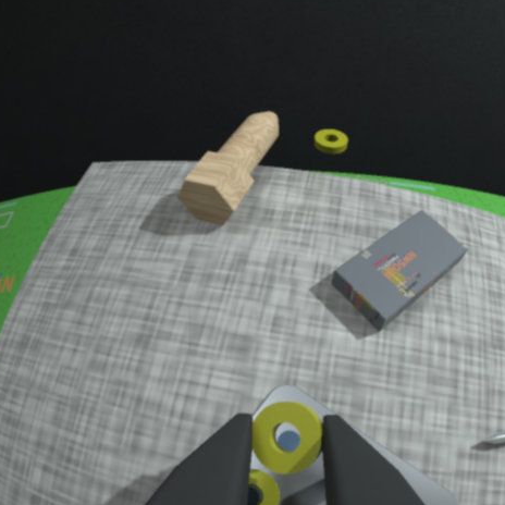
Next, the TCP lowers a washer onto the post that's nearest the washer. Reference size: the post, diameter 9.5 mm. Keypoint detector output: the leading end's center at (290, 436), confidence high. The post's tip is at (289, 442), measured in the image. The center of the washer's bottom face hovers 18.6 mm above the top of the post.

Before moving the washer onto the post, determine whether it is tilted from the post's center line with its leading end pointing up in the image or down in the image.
up
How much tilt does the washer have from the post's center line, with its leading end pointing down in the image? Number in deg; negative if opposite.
-12.9
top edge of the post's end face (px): (289, 430)
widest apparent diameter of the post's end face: 24 px
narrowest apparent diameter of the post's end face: 23 px
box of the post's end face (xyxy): [277, 430, 301, 453]
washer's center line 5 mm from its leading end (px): (286, 437)
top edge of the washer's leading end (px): (288, 401)
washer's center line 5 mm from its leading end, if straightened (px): (290, 434)
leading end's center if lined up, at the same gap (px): (289, 436)
